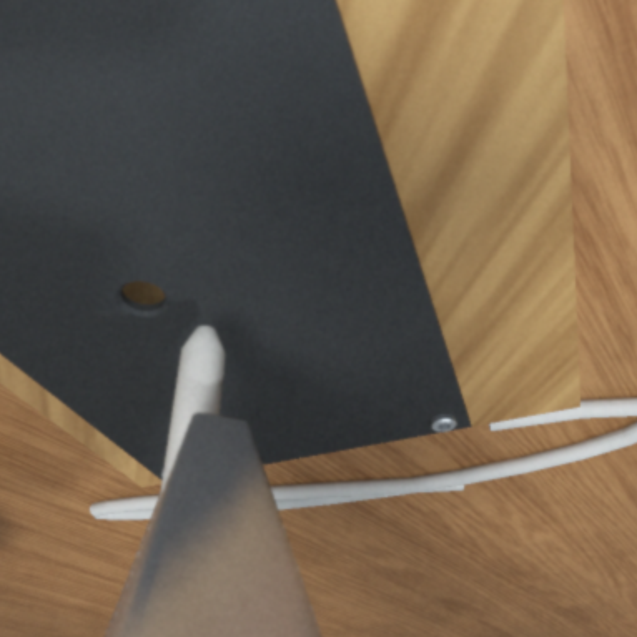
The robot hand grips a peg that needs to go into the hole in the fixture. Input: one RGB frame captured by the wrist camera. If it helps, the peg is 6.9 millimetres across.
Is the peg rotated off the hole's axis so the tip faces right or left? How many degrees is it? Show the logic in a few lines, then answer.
Tip at [206, 331]
10 mm back along its center line: [199, 386]
If it were straight, that would be at [200, 383]
The difference has a component of 0.7 px left
At about 6.62 px/mm, that's 0.7 / 6.62 = 0.1 mm
Its tail end leans asin(0.1 / 10) = 1° that way, so its tip points right
Answer: 1° right
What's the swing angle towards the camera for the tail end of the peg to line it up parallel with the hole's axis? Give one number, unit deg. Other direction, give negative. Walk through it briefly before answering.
If it were straight, the peg would be seen about 51° from end-on
It's seen about 57° from end-on
Its tail end leans 57 - 51 = 6° farther from the camera, so its tip points closer to the camera
Answer: 6
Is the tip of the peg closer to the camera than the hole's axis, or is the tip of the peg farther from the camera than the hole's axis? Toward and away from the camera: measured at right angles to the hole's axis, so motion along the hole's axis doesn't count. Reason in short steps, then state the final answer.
Tip at [206, 331], hole at [142, 299]
Gap along the axis ≈ 9.7 mm
Pushed straight in, it lands at [210, 287]
Its miss has a component of 22.2 px closer to the camera
Scale that way ≈ 3.85 px/mm
Offset = 22.2 / 3.85 = 5.8 mm
Answer: closer
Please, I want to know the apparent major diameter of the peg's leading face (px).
21
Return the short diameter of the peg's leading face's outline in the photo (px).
11
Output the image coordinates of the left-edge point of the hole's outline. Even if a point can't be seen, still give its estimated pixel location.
[119, 296]
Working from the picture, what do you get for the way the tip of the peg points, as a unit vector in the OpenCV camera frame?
[0.05, -0.83, 0.55]
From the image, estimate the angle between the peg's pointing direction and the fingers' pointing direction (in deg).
8
